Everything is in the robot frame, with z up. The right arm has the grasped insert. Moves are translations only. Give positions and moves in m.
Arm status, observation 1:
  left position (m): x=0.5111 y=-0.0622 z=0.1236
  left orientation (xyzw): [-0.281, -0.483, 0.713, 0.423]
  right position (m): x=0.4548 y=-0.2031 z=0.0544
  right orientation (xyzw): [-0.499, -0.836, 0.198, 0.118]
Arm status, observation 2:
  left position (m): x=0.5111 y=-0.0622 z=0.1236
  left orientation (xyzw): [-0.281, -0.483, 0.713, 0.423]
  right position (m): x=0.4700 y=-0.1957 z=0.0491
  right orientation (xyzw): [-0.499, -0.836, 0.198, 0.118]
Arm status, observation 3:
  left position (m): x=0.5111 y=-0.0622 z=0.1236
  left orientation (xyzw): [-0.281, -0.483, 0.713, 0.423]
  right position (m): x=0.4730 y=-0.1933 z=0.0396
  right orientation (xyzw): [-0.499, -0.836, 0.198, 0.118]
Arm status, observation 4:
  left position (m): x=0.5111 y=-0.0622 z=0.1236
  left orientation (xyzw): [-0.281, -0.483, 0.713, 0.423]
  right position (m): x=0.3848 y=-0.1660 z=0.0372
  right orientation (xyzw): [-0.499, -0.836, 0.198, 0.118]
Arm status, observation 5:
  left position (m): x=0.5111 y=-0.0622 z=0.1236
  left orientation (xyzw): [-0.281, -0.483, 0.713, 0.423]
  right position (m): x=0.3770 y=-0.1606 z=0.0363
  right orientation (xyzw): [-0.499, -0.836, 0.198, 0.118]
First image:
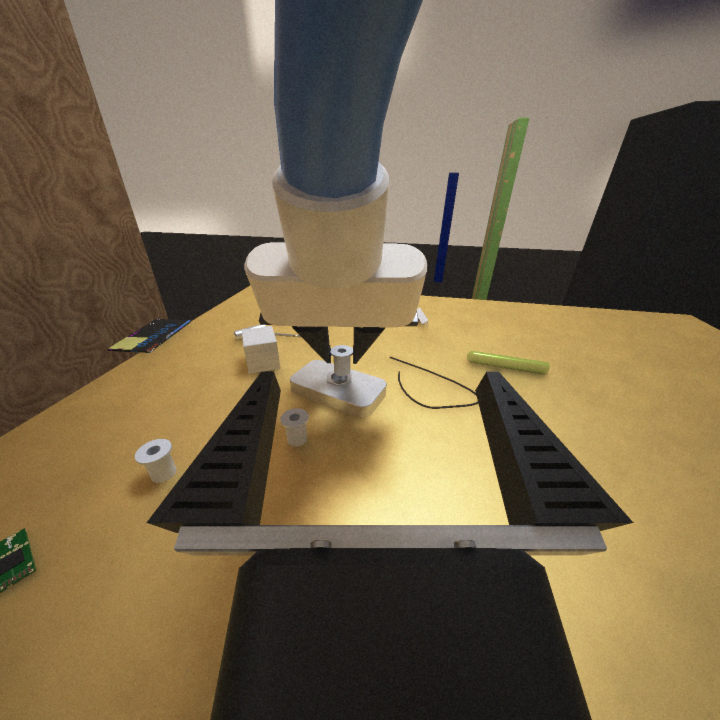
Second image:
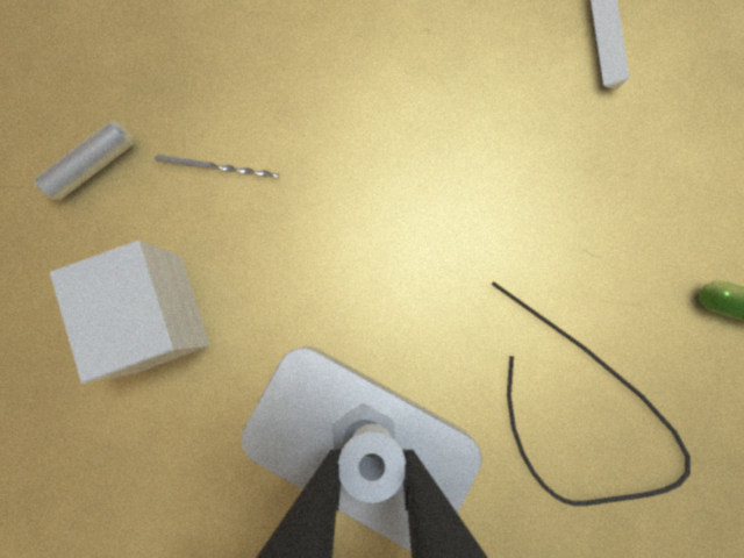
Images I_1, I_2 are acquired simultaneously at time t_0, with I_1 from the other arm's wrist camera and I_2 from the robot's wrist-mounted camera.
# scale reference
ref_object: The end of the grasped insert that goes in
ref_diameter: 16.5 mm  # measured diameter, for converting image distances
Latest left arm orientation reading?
[-0.281, -0.483, 0.713, 0.423]
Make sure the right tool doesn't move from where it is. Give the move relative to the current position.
x=0.0000 y=0.0000 z=0.0000
